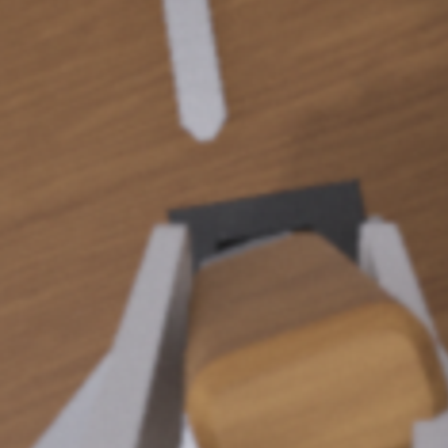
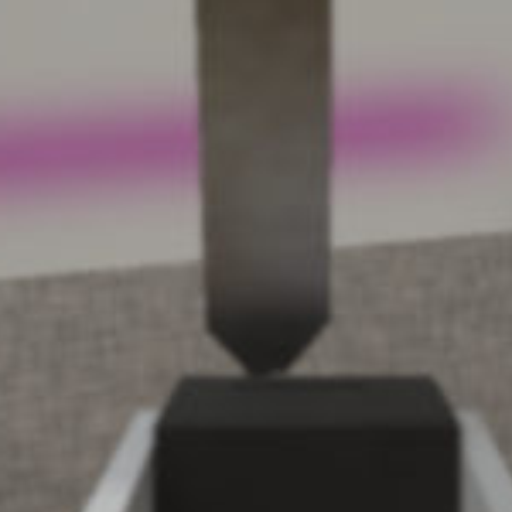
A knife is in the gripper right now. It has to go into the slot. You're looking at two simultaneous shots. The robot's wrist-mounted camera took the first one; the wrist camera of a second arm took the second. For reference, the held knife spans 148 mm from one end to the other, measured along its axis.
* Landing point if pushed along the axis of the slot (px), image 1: [243, 247]
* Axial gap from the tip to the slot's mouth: 2 mm
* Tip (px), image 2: [268, 373]
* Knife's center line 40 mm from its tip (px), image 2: [265, 107]

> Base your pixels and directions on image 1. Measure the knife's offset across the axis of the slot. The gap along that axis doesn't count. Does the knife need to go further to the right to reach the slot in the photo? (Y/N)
Y

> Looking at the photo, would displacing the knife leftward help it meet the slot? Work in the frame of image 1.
No
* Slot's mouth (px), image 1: [264, 239]

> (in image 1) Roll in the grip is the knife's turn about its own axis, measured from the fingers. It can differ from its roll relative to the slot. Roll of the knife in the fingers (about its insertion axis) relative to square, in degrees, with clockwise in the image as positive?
-18°

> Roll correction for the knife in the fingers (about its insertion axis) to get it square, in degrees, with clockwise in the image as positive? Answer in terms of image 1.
18°

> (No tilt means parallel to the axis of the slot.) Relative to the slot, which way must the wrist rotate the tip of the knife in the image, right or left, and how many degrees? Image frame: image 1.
Right, 3 degrees

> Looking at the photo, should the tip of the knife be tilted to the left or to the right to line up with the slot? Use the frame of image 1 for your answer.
To the right.
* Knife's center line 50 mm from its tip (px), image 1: [257, 274]
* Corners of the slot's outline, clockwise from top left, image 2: [231, 384], [364, 384], [365, 387], [230, 387]
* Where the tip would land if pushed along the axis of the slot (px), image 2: [268, 387]

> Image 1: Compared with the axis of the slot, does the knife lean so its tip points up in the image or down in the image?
Up

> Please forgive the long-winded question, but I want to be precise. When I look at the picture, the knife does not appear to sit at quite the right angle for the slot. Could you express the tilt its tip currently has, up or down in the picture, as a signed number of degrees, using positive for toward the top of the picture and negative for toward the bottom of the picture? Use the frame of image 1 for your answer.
+17°
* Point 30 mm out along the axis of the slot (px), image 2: [298, 181]
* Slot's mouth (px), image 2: [298, 386]
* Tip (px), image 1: [243, 245]
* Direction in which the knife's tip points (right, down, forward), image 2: [0.00, 0.94, 0.33]

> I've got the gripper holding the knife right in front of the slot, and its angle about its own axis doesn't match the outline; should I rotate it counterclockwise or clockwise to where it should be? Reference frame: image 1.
Rotate it 10° clockwise.
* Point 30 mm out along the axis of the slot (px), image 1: [266, 204]
